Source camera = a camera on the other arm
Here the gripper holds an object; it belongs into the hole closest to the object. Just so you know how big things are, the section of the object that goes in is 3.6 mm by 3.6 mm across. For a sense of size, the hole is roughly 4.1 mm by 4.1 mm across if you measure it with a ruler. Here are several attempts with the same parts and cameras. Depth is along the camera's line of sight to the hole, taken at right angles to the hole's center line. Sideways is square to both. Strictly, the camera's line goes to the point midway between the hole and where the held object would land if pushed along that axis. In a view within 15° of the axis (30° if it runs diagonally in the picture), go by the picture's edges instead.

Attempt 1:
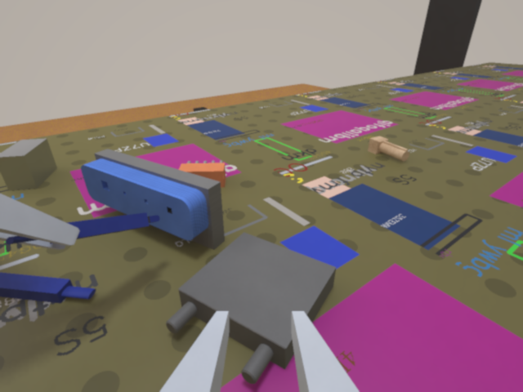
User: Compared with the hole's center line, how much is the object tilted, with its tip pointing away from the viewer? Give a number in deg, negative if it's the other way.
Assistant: 11
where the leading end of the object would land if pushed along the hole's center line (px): (173, 209)
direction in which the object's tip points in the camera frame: [0.52, -0.06, 0.85]

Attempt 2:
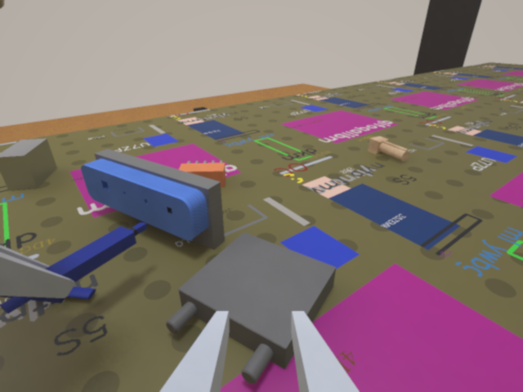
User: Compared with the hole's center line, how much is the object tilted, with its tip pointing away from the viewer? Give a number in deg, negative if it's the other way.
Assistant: 0
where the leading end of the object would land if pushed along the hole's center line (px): (169, 210)
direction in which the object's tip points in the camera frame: [0.53, -0.41, 0.74]

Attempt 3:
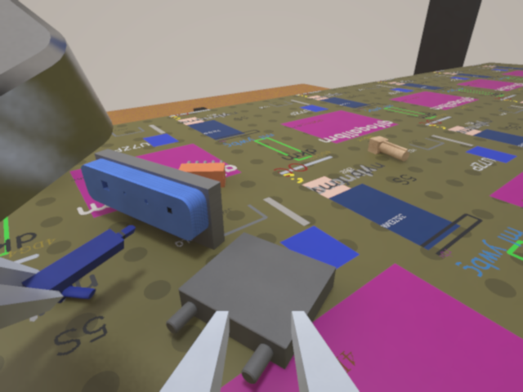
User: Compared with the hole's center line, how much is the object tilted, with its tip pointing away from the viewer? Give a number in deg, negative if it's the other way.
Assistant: 0
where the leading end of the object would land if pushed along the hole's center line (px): (166, 208)
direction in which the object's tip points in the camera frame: [0.50, -0.45, 0.74]
